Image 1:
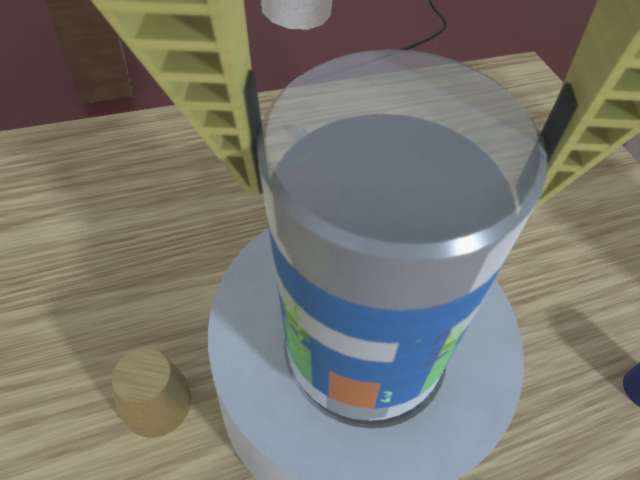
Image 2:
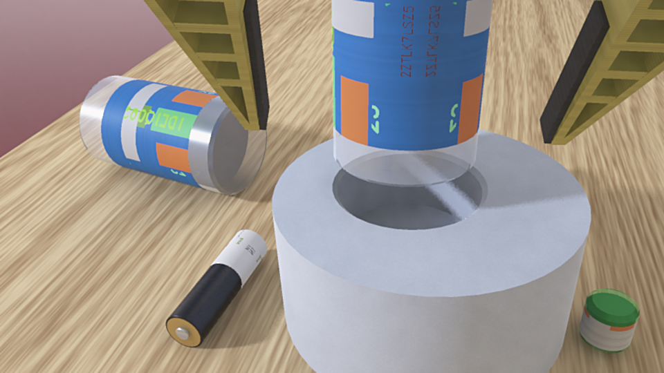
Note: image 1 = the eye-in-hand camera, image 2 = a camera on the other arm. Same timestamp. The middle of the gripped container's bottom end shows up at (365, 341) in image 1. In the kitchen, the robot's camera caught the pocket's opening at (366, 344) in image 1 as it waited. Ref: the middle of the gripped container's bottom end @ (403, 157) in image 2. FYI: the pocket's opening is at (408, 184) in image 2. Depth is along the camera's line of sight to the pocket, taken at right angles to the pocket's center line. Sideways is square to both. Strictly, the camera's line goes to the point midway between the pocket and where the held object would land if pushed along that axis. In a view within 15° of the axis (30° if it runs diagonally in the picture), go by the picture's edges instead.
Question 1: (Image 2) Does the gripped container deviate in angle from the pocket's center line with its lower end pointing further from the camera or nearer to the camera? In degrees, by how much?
5° nearer
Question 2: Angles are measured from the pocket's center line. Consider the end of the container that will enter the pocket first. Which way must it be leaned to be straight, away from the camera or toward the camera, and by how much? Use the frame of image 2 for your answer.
Away from the camera, 5°
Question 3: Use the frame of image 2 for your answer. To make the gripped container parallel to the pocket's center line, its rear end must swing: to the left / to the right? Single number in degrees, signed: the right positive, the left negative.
-1
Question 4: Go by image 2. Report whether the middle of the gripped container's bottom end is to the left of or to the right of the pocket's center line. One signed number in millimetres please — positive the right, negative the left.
-3
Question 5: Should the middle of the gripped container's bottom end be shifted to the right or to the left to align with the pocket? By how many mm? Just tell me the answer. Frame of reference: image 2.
3 mm right
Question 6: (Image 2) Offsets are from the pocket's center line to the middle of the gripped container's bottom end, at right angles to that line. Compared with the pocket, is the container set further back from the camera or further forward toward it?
Further back
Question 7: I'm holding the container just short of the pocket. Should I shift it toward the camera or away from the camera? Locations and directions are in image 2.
I should shift it toward the camera.
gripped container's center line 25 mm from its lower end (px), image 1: (370, 311)
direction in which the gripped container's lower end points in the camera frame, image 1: [0.00, 0.56, 0.83]
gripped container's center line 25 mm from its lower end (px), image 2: (405, 100)
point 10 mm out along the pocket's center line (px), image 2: (409, 164)
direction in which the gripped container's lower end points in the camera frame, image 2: [0.02, 0.89, 0.46]
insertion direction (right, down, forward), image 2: [0.05, 0.85, 0.53]
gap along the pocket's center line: 11 mm
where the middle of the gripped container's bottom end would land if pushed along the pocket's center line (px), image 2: (402, 179)
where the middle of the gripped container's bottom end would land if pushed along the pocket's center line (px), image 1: (361, 353)
